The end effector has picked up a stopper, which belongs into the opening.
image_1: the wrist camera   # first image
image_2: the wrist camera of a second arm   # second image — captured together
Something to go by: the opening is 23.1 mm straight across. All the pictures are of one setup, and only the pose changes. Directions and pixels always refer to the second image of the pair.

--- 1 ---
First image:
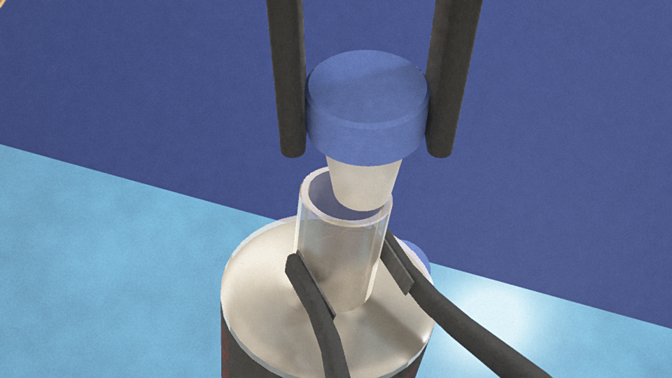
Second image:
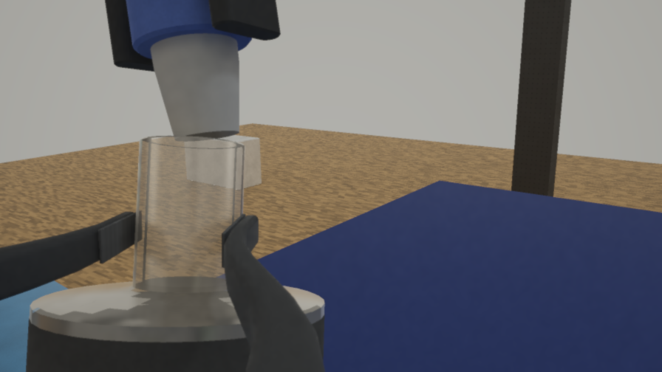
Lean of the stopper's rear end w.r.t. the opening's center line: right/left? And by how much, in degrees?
left, 10°

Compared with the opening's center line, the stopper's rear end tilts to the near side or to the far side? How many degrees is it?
0°

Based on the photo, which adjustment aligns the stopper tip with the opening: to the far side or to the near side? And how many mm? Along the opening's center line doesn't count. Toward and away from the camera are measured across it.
far side, 2.8 mm
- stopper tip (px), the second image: (207, 136)
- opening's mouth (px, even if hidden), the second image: (193, 142)
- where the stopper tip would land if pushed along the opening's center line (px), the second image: (207, 142)
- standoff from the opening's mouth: 1.7 mm

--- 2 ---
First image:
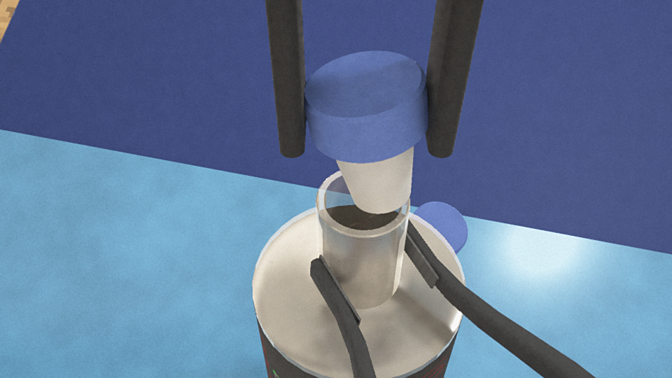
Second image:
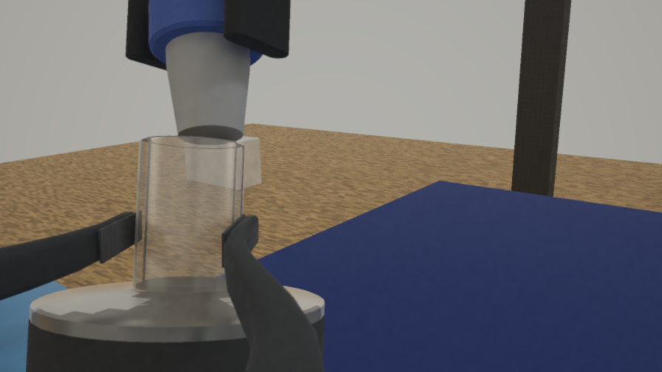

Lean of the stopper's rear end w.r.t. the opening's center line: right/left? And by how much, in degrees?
left, 4°

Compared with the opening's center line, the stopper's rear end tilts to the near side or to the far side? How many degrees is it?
far side, 11°

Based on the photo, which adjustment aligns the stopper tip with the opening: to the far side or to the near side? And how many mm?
far side, 3.2 mm
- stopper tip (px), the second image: (210, 135)
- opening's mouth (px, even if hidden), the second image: (193, 142)
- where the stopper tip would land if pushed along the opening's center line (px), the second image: (210, 142)
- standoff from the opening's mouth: 1.8 mm

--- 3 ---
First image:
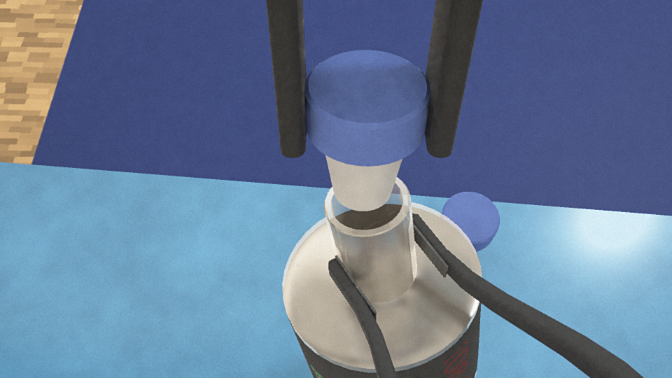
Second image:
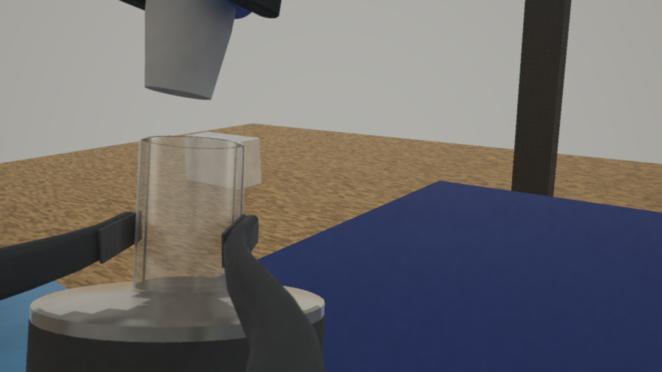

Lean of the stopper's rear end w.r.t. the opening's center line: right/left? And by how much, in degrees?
right, 6°

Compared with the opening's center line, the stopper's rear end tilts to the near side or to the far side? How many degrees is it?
near side, 6°

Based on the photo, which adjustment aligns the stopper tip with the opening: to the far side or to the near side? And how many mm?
far side, 3.9 mm
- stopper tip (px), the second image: (178, 93)
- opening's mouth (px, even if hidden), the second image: (193, 142)
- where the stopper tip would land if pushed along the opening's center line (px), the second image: (176, 140)
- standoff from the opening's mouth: 12.3 mm

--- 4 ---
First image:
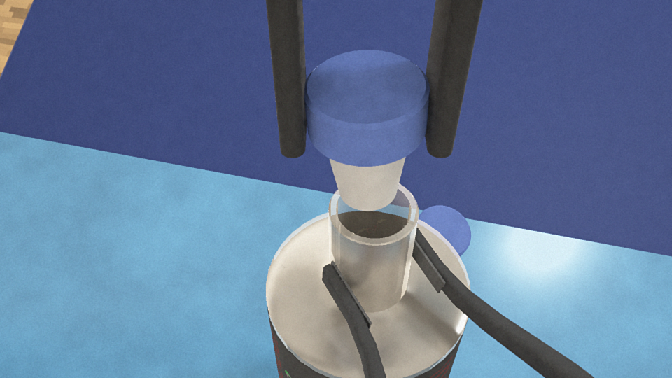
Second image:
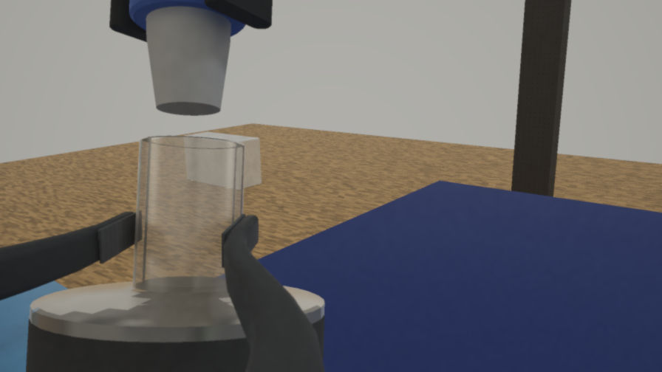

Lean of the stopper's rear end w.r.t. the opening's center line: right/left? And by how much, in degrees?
left, 2°

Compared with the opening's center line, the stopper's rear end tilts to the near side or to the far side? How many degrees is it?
far side, 2°

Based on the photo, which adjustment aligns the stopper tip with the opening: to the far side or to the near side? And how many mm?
near side, 1.4 mm
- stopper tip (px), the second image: (188, 109)
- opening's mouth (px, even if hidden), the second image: (193, 142)
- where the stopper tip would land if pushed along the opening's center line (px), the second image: (187, 143)
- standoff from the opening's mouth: 9.3 mm
